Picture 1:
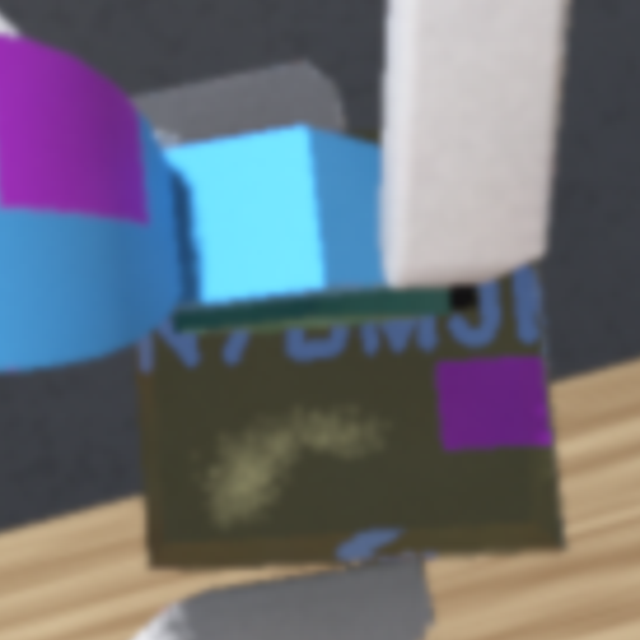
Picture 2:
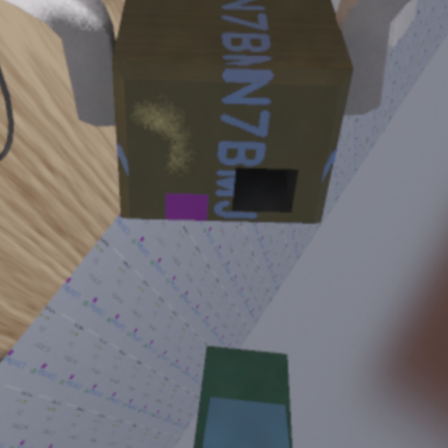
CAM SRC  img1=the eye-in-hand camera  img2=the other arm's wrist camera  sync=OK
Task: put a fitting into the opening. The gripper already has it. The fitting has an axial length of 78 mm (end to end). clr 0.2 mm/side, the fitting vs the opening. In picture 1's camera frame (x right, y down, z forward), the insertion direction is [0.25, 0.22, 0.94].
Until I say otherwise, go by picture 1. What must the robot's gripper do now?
Tilt the fitting's rear end 20 deg right and 7 deg up in the image, pivoting on its tip. Move the fitting 0.5 mm left and 4.7 mm up in the image. Then push it straight in.
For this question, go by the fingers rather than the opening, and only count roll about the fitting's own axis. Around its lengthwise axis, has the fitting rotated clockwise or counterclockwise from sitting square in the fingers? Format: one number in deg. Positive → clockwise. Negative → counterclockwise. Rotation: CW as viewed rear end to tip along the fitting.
-3
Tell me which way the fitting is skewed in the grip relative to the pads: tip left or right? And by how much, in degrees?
34 deg right
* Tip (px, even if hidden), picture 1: (376, 248)
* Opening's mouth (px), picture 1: (409, 252)
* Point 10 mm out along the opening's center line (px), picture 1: (397, 231)
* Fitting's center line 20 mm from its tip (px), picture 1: (221, 242)
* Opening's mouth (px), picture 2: (264, 190)
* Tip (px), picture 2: (244, 381)
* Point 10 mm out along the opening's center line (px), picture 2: (269, 240)
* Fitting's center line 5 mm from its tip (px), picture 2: (242, 414)
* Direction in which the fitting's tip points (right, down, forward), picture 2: [0.08, -0.25, 0.97]
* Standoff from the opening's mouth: 31.1 mm
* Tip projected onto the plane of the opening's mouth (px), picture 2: (234, 191)
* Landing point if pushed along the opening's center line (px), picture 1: (418, 310)
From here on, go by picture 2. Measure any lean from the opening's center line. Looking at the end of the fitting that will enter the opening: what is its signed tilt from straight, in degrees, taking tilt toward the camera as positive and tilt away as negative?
-21°
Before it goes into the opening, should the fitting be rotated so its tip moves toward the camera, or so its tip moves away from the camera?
It should be rotated so its tip moves toward the camera.
